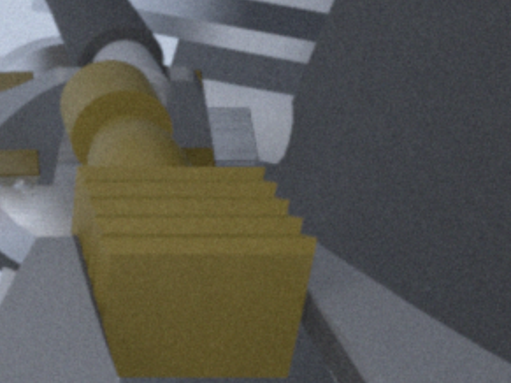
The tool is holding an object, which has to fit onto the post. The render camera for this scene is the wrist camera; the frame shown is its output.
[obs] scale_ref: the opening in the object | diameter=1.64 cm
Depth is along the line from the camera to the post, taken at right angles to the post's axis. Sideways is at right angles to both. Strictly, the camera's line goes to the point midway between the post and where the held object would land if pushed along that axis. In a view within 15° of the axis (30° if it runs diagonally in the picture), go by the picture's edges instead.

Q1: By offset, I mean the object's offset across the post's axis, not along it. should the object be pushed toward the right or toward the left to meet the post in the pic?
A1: toward the right

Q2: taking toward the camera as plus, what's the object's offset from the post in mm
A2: +4.4 mm

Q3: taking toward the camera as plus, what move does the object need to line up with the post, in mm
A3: -4.4 mm
